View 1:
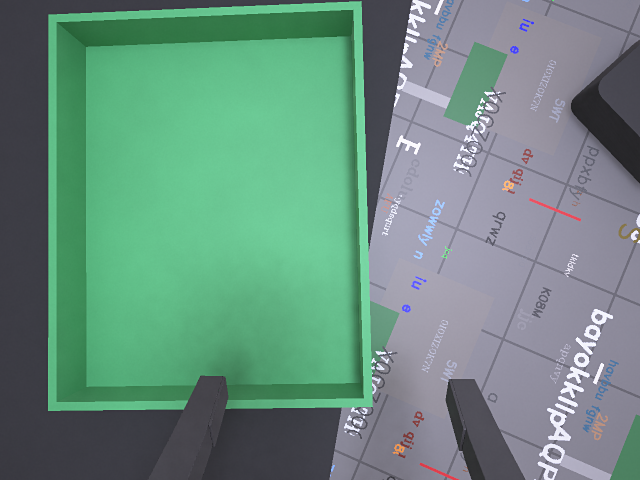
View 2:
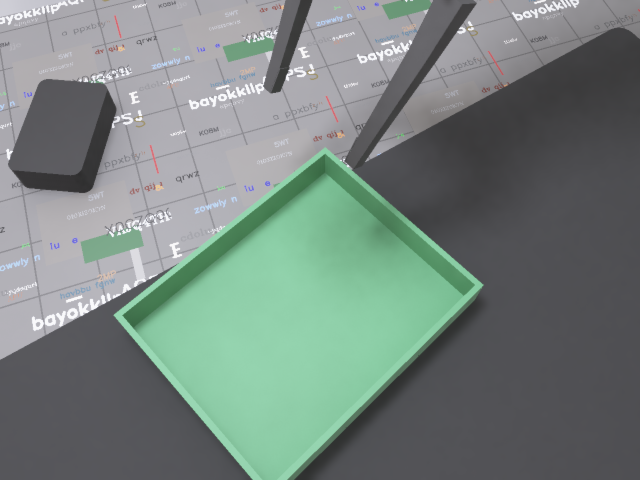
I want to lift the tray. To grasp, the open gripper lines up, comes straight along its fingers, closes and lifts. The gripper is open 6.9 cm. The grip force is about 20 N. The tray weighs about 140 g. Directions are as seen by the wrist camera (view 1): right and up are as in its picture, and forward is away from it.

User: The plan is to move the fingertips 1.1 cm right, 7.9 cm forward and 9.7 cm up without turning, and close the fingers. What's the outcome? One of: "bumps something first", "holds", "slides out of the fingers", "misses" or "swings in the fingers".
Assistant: holds

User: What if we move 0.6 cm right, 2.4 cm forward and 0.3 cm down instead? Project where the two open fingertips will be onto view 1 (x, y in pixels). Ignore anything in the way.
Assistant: (257, 374) and (445, 376)

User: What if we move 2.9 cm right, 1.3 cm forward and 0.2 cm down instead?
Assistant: (319, 381) and (522, 384)

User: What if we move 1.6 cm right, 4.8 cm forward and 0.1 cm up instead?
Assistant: (288, 347) and (454, 348)

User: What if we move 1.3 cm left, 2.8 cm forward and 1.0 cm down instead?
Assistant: (206, 388) and (390, 391)

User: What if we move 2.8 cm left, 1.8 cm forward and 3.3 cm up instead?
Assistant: (160, 276) and (353, 277)

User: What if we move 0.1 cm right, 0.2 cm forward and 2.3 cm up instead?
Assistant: (230, 312) and (447, 313)

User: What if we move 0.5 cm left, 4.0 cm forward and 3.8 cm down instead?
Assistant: (234, 449) and (406, 452)

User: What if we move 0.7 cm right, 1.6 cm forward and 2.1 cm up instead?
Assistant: (256, 311) and (454, 313)
